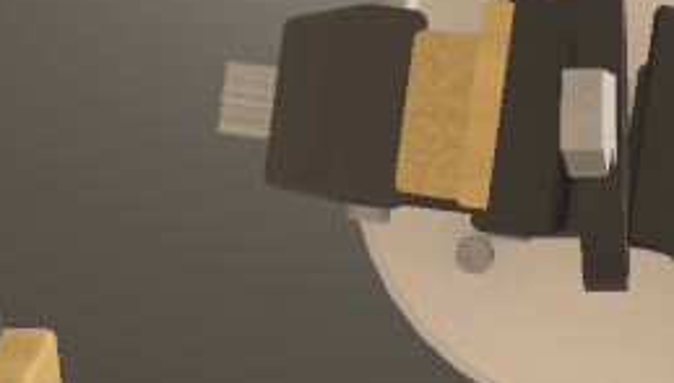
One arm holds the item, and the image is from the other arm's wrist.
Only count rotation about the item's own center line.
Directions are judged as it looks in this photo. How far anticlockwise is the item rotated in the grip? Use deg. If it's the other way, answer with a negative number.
+9
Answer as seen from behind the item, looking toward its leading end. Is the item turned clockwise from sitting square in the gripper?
Yes
